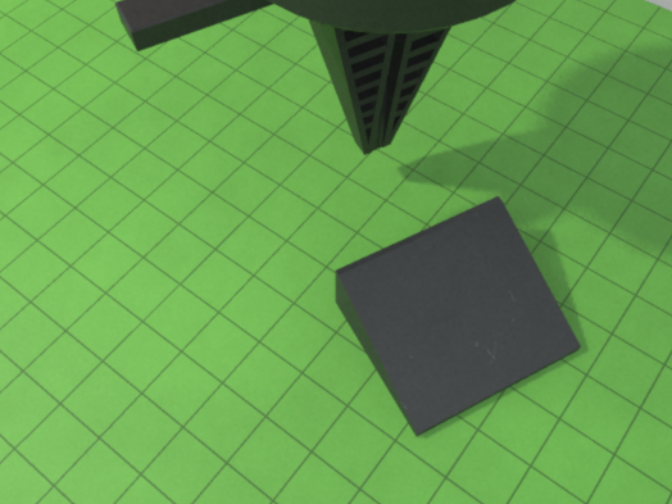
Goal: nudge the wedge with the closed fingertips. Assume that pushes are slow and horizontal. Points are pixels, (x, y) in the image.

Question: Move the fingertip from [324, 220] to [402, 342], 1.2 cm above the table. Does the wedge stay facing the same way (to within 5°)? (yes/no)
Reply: no
